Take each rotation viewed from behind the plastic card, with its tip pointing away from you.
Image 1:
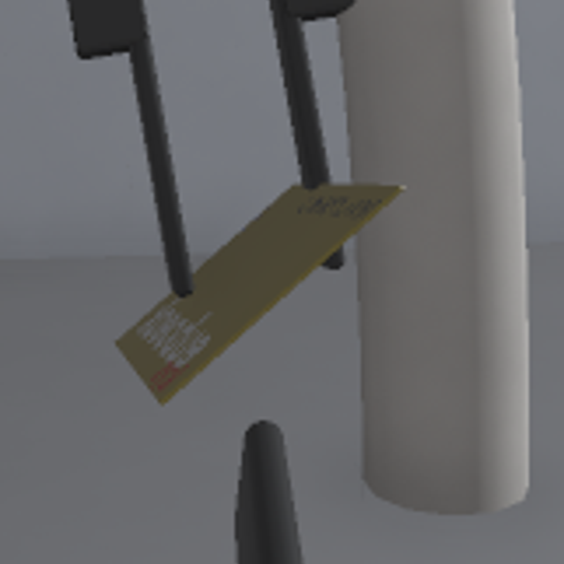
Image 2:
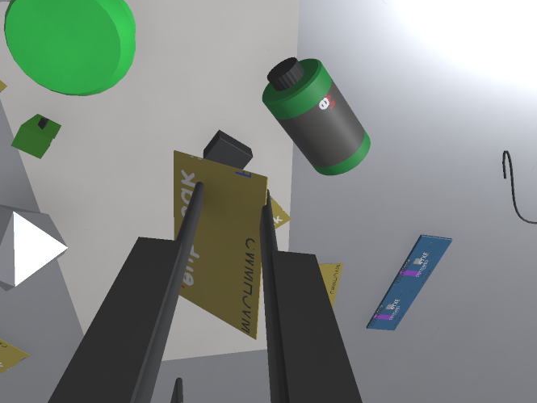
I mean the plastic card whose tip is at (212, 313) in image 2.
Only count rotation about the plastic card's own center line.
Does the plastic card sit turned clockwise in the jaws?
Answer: yes
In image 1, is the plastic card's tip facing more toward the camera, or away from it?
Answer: toward
